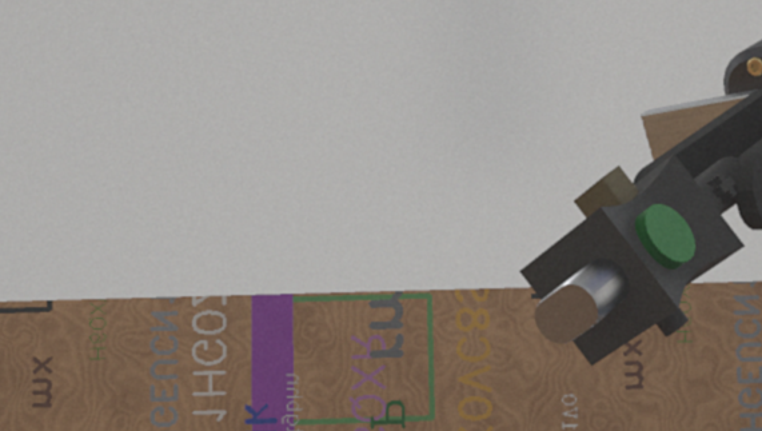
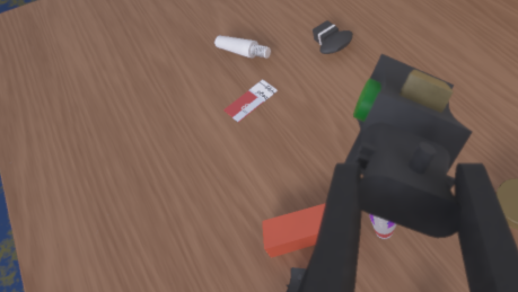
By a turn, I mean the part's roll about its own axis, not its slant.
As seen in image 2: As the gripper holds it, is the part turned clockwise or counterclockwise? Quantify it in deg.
clockwise, 25°
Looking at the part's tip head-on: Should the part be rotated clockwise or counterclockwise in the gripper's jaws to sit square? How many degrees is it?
clockwise, 25°
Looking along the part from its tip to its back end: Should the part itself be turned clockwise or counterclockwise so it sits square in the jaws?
clockwise
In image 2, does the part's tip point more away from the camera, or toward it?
away
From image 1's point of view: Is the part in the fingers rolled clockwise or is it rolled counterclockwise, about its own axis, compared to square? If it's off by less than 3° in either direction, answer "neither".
counterclockwise
